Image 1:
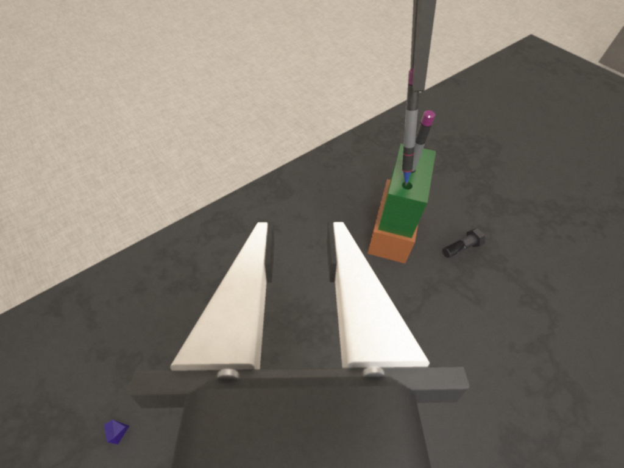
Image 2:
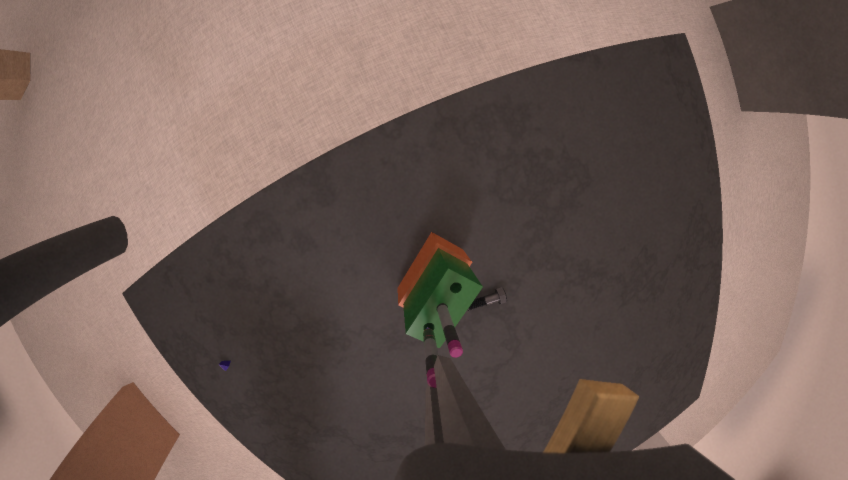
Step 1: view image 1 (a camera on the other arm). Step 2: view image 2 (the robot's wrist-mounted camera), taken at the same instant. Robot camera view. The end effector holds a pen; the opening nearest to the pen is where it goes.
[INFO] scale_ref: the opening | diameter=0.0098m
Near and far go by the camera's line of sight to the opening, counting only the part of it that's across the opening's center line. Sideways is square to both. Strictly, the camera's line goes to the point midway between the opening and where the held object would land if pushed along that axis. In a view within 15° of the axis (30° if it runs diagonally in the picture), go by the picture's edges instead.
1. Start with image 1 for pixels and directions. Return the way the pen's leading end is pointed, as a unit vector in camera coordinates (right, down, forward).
[0.11, 0.74, 0.66]
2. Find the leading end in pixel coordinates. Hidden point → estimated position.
(406, 185)
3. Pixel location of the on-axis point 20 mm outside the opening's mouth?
(412, 169)
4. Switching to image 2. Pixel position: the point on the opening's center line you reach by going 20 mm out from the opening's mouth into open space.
(431, 340)
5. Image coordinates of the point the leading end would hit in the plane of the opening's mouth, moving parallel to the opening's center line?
(427, 327)
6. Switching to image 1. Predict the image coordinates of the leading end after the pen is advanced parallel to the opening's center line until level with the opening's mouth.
(405, 185)
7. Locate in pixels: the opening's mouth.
(407, 185)
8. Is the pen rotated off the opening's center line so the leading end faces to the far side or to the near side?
near side
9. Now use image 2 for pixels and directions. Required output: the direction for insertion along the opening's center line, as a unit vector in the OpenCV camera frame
[-0.10, -0.27, 0.96]
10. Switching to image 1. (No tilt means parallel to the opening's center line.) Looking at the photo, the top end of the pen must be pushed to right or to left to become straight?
right
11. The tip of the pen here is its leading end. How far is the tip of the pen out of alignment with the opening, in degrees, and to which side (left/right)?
12 degrees, right
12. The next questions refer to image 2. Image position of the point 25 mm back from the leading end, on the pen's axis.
(429, 337)
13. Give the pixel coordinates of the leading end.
(427, 327)
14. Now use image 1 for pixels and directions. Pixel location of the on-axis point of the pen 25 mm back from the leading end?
(407, 161)
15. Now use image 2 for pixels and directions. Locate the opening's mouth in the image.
(429, 327)
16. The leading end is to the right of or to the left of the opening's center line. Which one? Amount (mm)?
1 mm left
